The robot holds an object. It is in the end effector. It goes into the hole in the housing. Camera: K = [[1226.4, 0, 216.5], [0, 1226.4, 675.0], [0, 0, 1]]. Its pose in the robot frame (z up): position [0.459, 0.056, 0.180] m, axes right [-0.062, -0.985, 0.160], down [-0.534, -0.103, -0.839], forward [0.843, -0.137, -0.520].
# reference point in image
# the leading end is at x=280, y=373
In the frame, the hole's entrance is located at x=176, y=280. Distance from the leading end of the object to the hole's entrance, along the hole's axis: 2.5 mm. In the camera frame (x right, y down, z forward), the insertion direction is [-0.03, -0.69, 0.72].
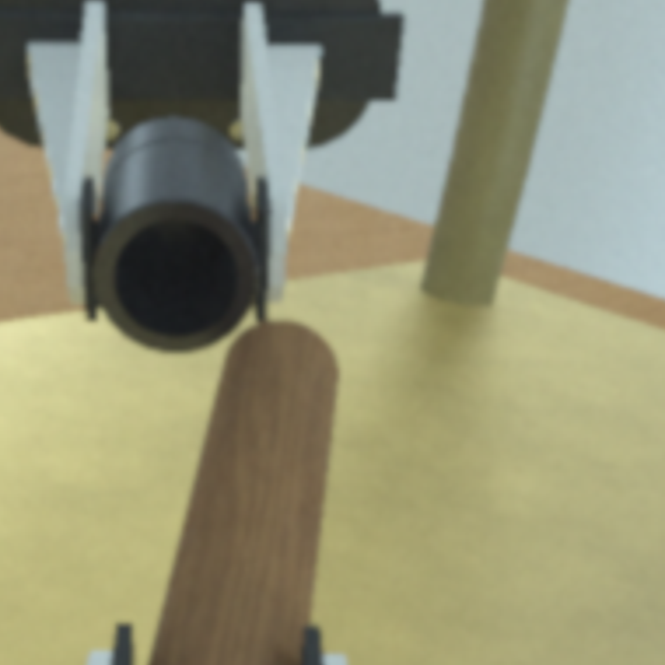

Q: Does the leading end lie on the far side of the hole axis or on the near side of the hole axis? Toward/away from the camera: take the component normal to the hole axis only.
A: Far side
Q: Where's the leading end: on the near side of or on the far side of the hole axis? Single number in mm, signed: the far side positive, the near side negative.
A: 18.7
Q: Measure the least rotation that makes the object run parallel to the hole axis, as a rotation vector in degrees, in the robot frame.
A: [-2, 1, 9]
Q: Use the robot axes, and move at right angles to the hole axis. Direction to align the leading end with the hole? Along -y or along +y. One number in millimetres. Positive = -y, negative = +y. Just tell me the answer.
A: -21.7
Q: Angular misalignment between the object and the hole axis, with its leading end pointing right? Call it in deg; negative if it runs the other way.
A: 9
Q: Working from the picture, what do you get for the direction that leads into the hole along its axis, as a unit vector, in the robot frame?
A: [0.98, 0.00, 0.20]
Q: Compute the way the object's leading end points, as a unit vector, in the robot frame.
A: [0.96, -0.16, 0.23]
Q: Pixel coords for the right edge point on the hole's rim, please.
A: x=238, y=275
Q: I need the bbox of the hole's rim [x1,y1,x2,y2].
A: [113, 219, 238, 337]
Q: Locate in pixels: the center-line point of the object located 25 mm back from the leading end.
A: x=267, y=448
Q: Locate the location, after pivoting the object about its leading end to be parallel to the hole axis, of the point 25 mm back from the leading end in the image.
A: x=290, y=448
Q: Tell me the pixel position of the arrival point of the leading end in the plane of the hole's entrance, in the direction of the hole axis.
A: x=279, y=366
